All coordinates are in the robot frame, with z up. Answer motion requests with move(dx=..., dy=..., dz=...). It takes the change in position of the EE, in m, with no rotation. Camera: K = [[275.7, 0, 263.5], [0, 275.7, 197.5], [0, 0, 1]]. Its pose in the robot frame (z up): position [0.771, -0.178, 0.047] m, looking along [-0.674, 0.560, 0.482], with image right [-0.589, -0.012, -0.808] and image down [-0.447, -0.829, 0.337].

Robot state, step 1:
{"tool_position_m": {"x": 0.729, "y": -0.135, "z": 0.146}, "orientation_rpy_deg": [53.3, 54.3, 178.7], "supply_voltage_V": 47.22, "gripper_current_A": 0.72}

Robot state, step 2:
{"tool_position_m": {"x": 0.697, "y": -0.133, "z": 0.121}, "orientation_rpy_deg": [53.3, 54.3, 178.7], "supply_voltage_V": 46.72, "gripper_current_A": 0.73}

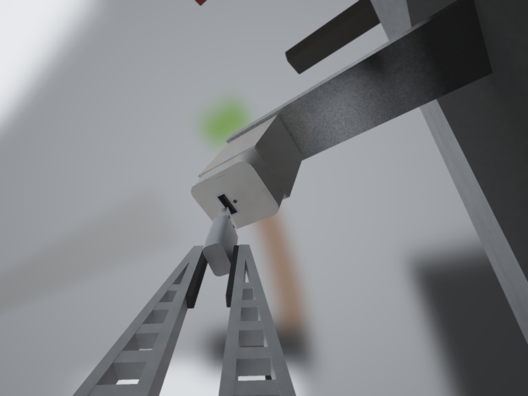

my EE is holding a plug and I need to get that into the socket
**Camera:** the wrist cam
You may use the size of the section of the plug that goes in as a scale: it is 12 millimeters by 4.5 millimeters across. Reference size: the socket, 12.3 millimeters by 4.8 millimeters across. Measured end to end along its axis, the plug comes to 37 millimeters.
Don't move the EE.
move(dx=0.000, dy=0.000, dz=0.000)
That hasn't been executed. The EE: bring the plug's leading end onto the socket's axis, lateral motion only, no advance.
move(dx=0.003, dy=0.002, dz=0.001)
